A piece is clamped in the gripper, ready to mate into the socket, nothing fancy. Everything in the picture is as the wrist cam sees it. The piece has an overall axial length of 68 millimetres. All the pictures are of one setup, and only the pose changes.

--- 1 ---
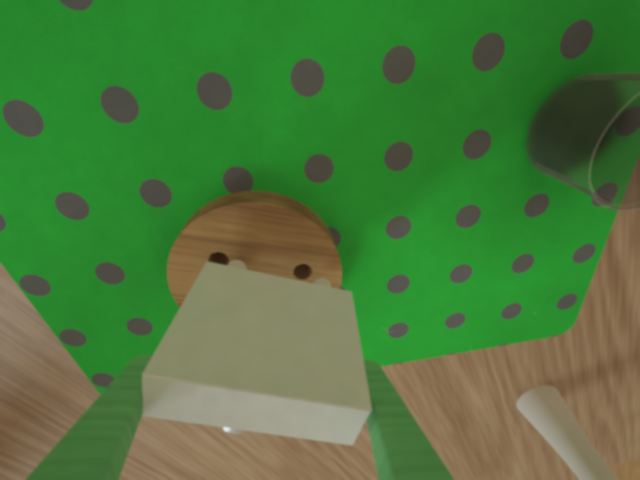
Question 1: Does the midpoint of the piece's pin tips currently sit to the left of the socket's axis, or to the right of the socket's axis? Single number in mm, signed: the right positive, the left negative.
8.8
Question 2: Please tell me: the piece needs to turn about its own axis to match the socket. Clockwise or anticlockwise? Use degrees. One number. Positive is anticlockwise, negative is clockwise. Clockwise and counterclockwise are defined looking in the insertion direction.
2
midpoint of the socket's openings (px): [262, 266]
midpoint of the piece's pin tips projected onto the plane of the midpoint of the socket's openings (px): [280, 269]
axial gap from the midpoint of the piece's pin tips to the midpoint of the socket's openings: 5.6 mm

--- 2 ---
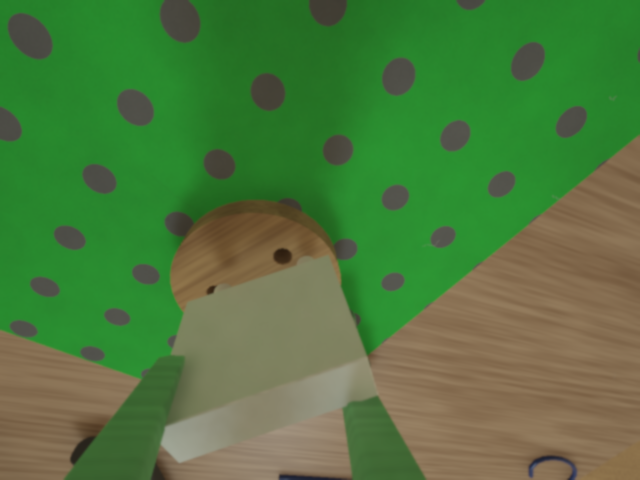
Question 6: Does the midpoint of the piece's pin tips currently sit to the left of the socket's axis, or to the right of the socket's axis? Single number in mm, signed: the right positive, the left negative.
8.0
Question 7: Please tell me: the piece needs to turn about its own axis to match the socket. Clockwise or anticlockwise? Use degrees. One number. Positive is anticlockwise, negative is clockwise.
15
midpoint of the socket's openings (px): [248, 275]
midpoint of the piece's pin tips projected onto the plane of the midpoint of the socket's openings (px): [266, 268]
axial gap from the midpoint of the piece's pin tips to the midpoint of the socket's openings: 6.5 mm

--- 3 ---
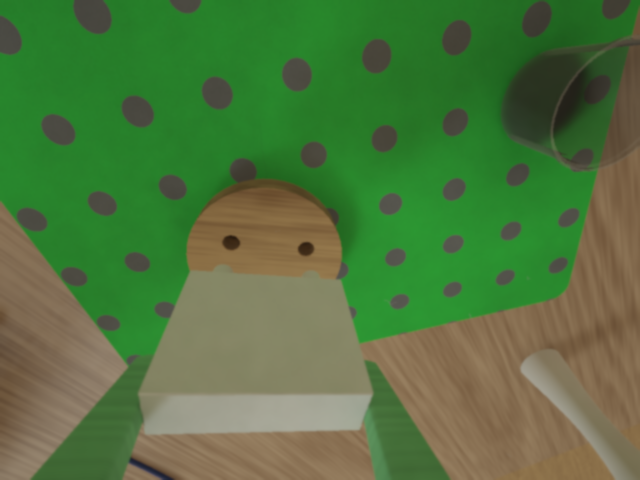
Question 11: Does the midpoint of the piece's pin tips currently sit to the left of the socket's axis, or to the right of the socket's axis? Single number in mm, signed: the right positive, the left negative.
0.1
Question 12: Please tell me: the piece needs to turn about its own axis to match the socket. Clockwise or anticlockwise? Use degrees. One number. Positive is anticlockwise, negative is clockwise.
0
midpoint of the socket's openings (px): [269, 246]
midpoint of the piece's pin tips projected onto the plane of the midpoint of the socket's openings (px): [269, 246]
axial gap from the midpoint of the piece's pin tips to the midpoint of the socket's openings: 26.3 mm
